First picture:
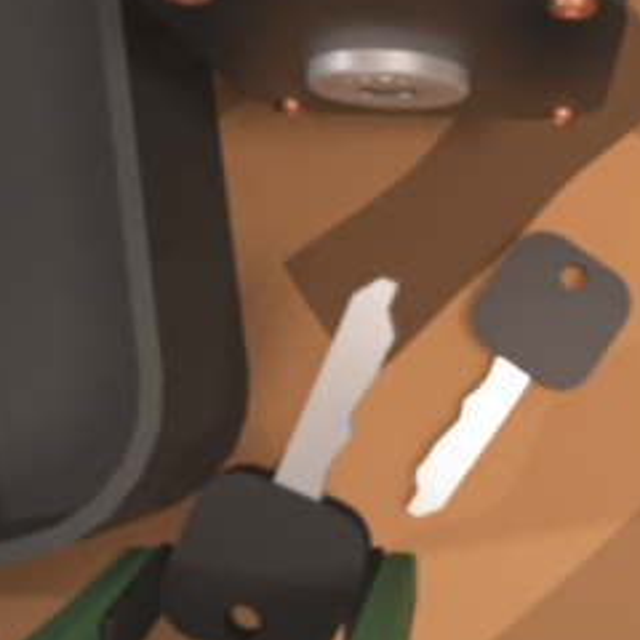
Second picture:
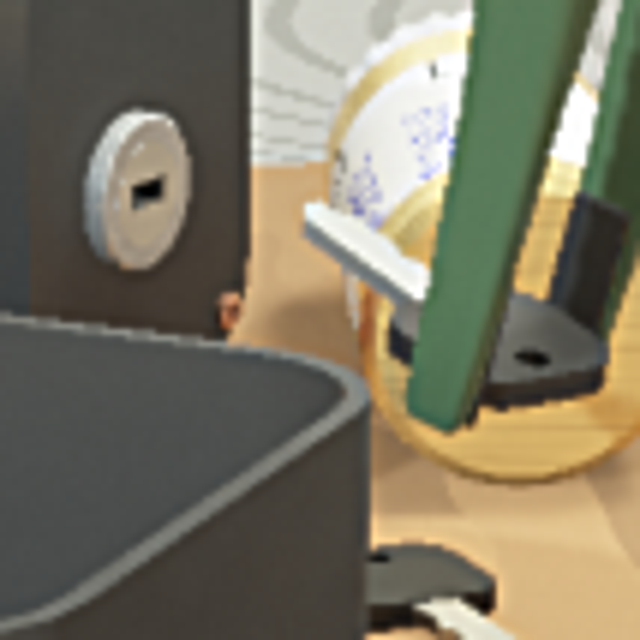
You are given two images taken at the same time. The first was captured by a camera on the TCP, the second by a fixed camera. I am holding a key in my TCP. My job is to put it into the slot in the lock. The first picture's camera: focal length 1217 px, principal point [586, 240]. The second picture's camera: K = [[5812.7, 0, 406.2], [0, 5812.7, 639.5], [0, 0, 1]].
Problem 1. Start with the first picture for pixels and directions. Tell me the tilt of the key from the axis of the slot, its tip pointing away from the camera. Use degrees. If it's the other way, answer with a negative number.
-15
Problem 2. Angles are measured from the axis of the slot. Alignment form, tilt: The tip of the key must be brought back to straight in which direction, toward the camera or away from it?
The tip must be brought back 15° away from the camera.
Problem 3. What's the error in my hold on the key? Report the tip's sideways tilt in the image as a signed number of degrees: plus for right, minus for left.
20°
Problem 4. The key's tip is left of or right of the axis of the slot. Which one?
right
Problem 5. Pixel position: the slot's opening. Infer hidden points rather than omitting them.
[388, 91]
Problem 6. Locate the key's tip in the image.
[391, 280]
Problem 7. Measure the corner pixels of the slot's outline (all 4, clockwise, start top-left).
[358, 87], [415, 89], [418, 95], [361, 93]
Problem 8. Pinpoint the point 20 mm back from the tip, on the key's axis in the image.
[321, 441]
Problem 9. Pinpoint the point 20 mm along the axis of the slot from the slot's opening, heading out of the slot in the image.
[381, 267]
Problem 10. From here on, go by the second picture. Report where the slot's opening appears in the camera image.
[147, 193]
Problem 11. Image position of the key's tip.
[311, 212]
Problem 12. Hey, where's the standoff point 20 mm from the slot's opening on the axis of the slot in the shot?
[294, 218]
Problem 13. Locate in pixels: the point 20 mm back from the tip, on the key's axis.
[412, 286]
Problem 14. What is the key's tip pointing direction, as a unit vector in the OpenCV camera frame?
[-0.57, -0.46, 0.68]
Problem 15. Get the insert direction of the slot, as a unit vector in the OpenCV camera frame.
[-0.85, -0.18, 0.49]
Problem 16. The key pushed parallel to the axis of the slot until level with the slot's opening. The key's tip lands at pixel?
[153, 185]
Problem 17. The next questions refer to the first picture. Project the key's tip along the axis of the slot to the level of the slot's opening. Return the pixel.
[398, 90]
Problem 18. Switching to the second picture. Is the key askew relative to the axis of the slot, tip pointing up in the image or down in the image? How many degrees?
18 deg up
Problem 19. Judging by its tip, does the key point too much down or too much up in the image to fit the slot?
up
